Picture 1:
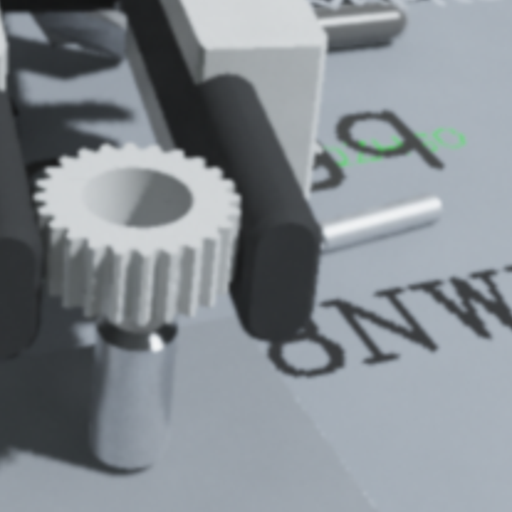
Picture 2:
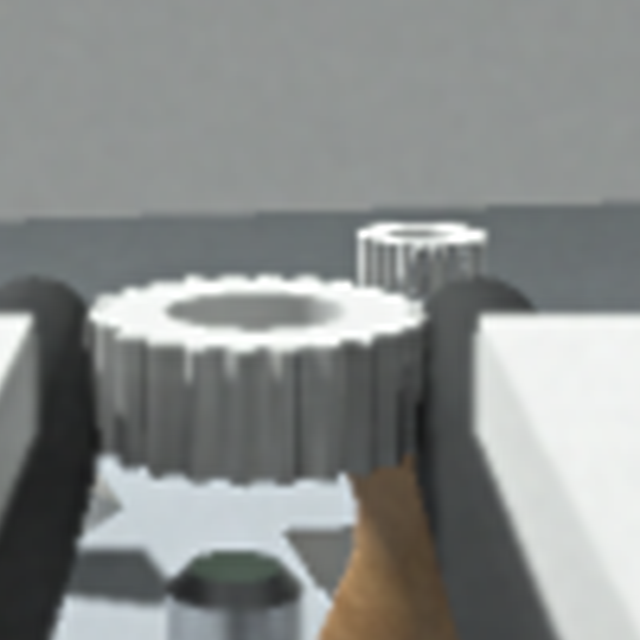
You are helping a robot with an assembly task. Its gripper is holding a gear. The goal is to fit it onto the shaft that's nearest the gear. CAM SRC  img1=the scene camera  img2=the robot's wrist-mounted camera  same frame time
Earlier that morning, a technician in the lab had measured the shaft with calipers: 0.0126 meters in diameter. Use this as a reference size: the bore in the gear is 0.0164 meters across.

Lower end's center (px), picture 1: (132, 263)
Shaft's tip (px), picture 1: (137, 315)
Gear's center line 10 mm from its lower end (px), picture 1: (137, 206)
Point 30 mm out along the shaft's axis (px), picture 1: (150, 144)
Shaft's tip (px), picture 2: (235, 565)
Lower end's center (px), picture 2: (256, 437)
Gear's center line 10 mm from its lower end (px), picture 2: (256, 328)
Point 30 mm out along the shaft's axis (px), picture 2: (235, 235)
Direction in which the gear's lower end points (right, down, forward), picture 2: [0.00, 0.98, 0.22]
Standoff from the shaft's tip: 11.2 mm
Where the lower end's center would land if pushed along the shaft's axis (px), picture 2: (256, 555)
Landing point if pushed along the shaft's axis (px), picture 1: (128, 326)
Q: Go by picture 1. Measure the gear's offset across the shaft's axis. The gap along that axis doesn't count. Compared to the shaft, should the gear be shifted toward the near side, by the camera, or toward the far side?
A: Toward the far side, 2.9 mm.
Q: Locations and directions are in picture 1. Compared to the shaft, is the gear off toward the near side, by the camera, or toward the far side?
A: Toward the near side, 2.9 mm.
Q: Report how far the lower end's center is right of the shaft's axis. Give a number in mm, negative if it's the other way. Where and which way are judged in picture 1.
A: -1.3
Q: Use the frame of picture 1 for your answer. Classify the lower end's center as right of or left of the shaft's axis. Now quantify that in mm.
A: 1.3 mm left
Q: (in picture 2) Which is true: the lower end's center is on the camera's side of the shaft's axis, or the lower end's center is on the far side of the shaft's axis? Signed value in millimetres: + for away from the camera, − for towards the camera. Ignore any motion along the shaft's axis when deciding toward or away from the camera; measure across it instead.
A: 2.6
